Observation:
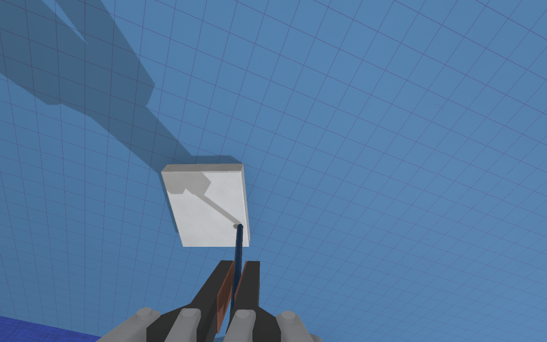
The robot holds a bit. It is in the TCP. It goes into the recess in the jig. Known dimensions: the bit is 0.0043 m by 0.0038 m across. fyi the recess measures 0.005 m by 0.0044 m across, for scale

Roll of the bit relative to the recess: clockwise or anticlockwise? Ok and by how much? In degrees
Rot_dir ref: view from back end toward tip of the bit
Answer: Unclear from this view: somewhere between 39 degrees clockwise and 14 degrees anticlockwise. I'd look again from closer, or from another side.
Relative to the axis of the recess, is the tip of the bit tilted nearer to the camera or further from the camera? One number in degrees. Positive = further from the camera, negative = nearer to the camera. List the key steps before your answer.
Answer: Tip at [240, 226]
50 mm back along its center line: [236, 281]
If it were straight, that would be at [226, 290]
The difference has a component of 9.8 px nearer to the camera
At about 1.19 px/mm, that's 9.8 / 1.19 = 8.2 mm
Its back end leans asin(8.2 / 50) = 9° that way, so its tip points further from the camera
=> 9
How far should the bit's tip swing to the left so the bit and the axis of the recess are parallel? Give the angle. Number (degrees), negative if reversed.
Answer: -5
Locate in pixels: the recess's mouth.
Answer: [236, 226]
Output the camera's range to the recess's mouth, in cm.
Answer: 18.0 cm
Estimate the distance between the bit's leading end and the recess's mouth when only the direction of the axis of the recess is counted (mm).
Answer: 1.6 mm
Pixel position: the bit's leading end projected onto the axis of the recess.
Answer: [235, 228]
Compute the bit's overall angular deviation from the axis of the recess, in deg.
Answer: 11 degrees
